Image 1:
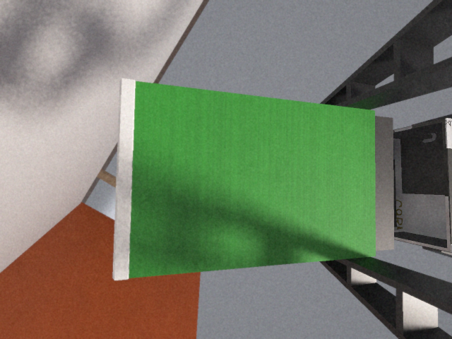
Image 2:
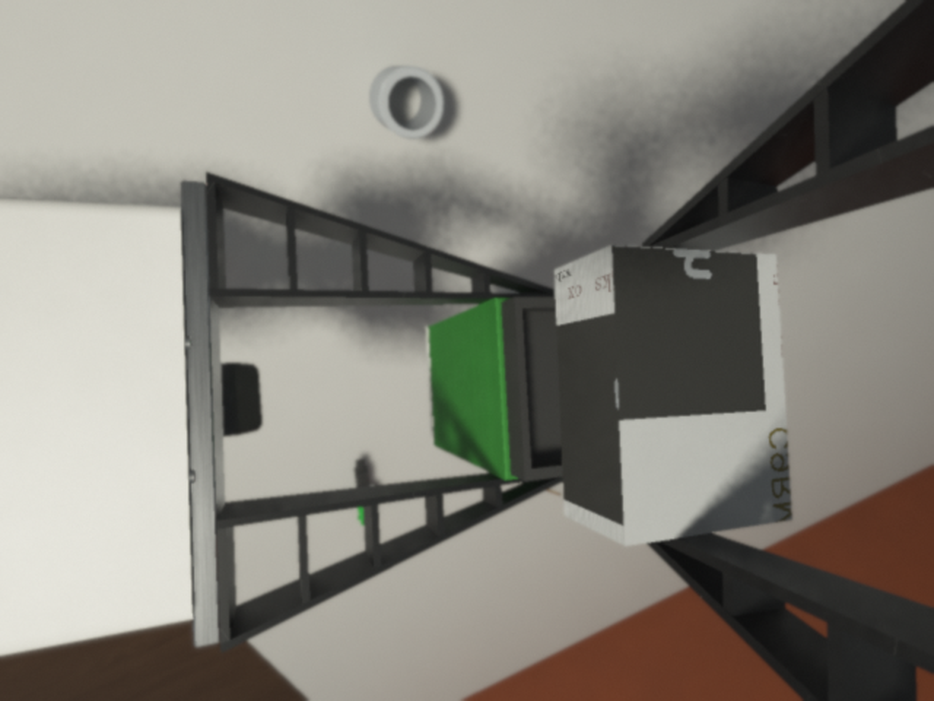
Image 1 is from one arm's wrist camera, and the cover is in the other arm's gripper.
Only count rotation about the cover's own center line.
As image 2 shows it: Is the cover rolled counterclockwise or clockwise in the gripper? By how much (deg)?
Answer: Counterclockwise, 3°
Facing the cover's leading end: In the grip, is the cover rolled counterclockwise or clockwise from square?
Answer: Clockwise
